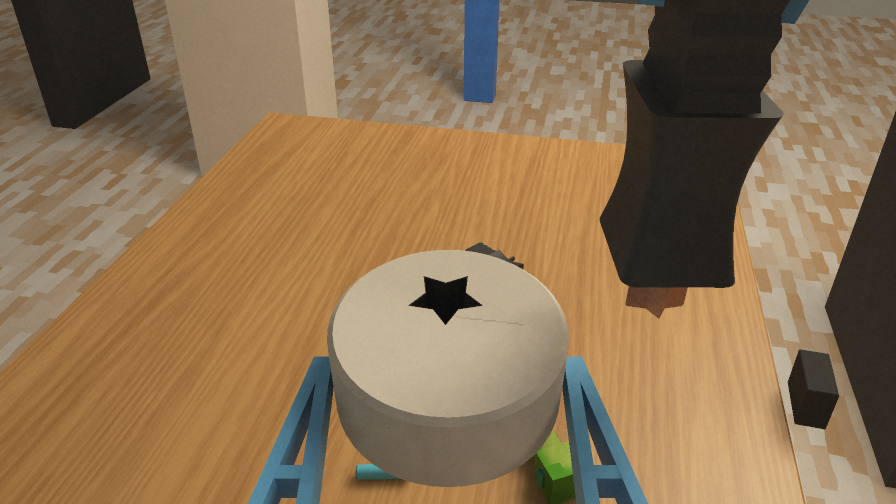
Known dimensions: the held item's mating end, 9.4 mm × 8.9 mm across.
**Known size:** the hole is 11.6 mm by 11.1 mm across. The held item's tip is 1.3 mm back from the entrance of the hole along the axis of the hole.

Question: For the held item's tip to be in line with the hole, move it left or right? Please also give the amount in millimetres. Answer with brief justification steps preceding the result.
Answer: Tip at x=651, y=300, hole at x=445, y=297
Gap along the axis ≈ 1.3 mm
Pushed straight in, it lands at x=650, y=306
Its miss has a component of 204.3 px right
Scale that way ≈ 6.16 px/mm
Offset = 204.3 / 6.16 = 33.2 mm
Final answer: 33.2 mm left
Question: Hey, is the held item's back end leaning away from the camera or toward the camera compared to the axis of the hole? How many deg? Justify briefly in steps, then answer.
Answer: If it were straight, the held item would be seen about 48° from end-on
It's seen about 54° from end-on
Its back end leans 54 - 48 = 6° away from the camera, so its tip points toward the camera
Final answer: 6° away
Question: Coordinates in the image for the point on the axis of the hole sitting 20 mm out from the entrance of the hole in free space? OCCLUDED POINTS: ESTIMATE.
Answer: x=445, y=199
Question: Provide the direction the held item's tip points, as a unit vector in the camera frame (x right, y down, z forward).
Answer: [-0.01, 0.83, 0.56]
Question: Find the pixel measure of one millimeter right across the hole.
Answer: 6.0
